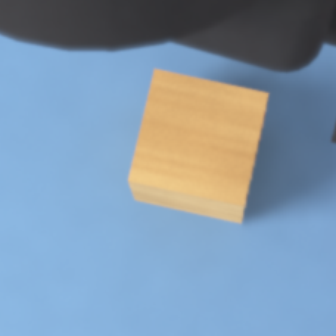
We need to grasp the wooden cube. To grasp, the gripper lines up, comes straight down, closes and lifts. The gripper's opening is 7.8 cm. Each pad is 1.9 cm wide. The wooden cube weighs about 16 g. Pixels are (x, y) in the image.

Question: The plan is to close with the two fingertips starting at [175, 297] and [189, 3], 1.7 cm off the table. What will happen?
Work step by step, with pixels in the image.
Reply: Way in: clear.
The fingers overlap it by 1.3 cm from their tips.
Width at the pads: 3.2 cm
Once gripped, the pads press on it head-on.
Weight: about 16 g
Center of mass: [199, 148], 0.6 cm horizontally from the middle of where it's gripped
The pads can hold that.
Answer: It's held firmly, and lifts cleanly.
